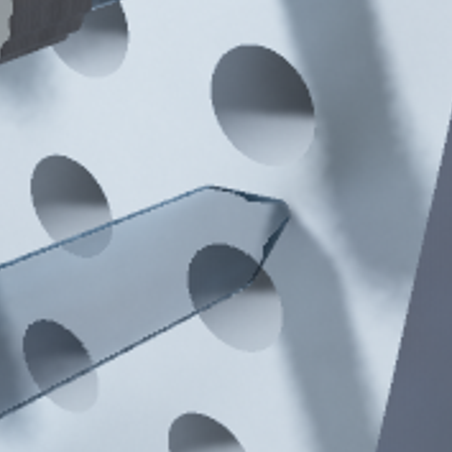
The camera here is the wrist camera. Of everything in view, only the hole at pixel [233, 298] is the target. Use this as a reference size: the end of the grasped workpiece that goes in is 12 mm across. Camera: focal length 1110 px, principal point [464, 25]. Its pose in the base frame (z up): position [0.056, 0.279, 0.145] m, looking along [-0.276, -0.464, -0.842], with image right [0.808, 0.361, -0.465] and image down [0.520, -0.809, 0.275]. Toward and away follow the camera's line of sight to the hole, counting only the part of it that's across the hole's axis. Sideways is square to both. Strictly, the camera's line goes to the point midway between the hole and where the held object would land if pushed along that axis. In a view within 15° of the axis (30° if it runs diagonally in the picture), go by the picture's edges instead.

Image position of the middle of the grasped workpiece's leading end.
[280, 211]
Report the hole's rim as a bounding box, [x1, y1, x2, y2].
[187, 243, 282, 351]
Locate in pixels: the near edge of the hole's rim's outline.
[267, 274]
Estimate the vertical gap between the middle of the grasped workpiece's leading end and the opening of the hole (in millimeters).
0.4
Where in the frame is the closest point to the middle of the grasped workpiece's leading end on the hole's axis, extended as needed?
[232, 299]
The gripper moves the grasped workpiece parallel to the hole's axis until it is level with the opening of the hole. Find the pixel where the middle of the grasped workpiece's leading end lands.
[281, 210]
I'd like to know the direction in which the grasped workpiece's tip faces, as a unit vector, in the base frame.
[0.07, -0.13, -0.99]
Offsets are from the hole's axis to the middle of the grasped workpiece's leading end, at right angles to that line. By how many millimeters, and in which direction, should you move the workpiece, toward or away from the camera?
15.4 mm away from the camera
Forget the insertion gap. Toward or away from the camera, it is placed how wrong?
Too much toward the camera
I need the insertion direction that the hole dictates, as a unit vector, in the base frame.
[0.00, 0.00, -1.00]
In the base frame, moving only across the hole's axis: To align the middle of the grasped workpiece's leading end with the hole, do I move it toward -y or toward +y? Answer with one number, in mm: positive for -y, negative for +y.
16.2
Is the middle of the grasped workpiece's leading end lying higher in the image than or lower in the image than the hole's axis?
higher
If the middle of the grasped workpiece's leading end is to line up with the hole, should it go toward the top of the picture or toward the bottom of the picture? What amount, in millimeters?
5.2 mm down
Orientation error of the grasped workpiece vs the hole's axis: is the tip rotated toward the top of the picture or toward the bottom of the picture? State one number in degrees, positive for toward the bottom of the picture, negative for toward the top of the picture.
7
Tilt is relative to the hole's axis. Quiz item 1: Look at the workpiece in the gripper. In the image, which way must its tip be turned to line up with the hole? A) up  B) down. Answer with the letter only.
A
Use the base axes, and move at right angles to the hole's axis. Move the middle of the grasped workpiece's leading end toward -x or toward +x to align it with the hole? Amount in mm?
1.7 mm -x
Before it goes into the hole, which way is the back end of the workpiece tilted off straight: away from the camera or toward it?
The back end is tilted 5° toward the camera.
